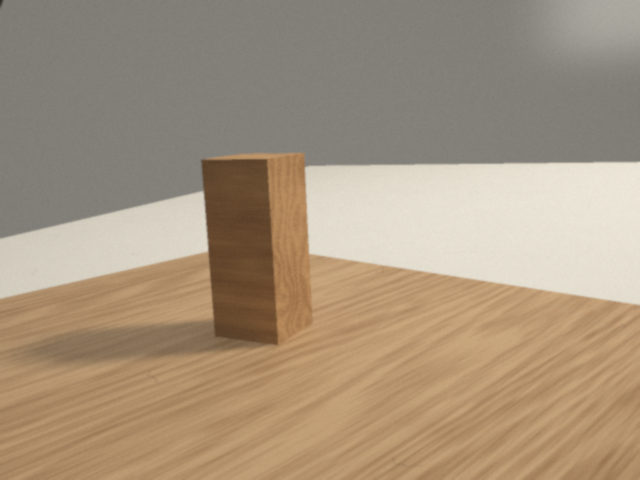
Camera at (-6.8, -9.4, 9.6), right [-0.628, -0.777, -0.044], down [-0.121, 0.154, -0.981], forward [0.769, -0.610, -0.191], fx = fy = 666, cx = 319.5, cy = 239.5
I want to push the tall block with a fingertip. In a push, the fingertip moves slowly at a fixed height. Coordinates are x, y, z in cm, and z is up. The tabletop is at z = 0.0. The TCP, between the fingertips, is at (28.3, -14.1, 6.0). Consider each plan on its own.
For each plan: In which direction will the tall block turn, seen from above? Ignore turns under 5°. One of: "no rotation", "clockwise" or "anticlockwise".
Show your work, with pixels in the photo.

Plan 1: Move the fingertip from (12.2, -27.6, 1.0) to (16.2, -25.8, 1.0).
Center of mass: (259, 245)
Path: (381, 321) to (290, 311)
Looking along the push, its line passes 0.1 cm right of the center of mass.
That leaves almost no lever to turn it.
Answer: no rotation

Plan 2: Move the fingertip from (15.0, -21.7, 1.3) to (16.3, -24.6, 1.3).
Center of mass: (259, 245)
Path: (222, 331) to (265, 308)
Looking along the push, its line passes 0.7 cm right of the center of mass.
Pushing on the right turns it counterclockwise.
Answer: anticlockwise
